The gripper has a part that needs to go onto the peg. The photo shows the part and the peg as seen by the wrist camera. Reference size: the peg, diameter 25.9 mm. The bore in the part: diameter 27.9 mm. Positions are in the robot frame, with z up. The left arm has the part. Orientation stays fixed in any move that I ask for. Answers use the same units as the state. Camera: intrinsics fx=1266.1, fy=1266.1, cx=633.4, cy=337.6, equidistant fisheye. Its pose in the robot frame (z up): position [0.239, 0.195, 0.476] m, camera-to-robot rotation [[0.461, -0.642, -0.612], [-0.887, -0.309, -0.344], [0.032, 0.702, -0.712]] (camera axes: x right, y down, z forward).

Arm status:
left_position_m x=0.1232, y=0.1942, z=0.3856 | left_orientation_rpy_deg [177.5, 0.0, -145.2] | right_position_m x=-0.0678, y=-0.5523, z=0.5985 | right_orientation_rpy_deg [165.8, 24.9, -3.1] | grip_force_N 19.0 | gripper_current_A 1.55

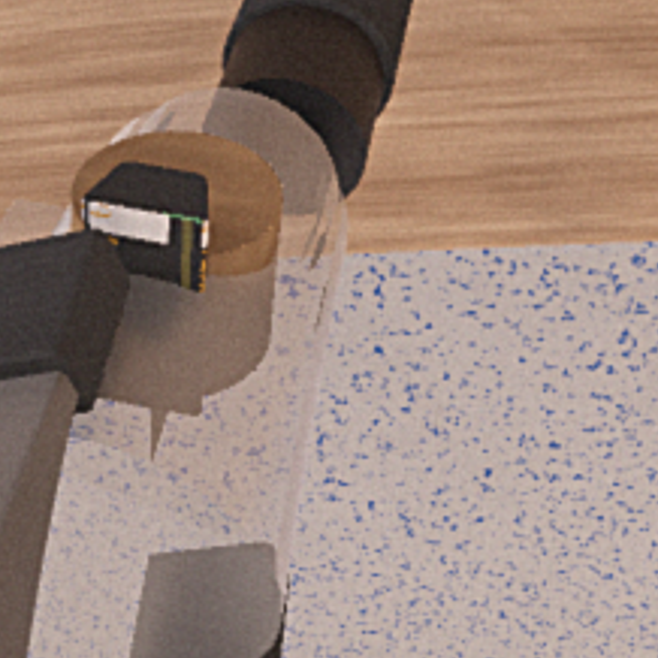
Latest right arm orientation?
[165.8, 24.9, -3.1]
